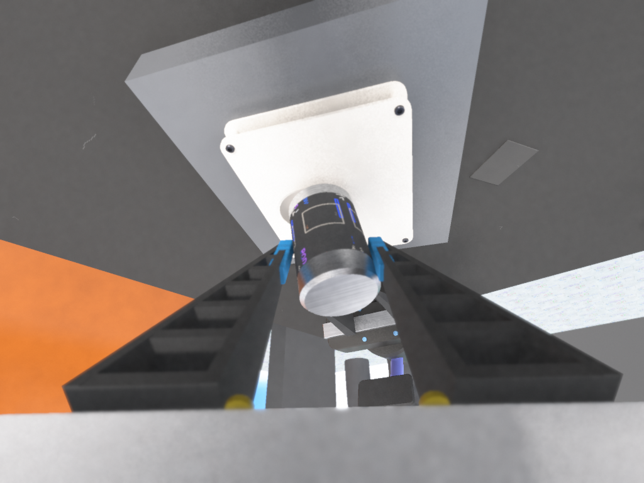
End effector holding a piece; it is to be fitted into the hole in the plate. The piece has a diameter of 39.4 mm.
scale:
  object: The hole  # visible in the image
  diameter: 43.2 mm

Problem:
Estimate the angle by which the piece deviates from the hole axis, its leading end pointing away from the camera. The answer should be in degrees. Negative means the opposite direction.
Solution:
9
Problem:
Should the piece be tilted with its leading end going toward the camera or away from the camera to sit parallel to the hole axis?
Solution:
Toward
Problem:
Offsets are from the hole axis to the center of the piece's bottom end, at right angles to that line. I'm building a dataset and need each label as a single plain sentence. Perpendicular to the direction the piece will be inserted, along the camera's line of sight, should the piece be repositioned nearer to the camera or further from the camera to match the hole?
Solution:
It should be repositioned further from the camera.
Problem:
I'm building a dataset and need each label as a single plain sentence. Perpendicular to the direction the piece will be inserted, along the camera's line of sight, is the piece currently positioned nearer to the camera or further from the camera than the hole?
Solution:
It is positioned nearer to the camera.
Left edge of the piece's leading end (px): [291, 210]
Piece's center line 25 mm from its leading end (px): [327, 237]
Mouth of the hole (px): [312, 212]
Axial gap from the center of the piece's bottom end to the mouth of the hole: 5.8 mm
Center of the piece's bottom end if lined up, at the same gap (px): [312, 220]
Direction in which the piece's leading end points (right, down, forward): [-0.16, -0.73, 0.67]
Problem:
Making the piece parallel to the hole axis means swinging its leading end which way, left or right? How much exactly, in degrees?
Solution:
8 degrees right
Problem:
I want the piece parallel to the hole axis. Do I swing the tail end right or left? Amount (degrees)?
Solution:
8 degrees left
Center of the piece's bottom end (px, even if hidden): [320, 207]
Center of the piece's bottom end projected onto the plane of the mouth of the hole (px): [320, 200]
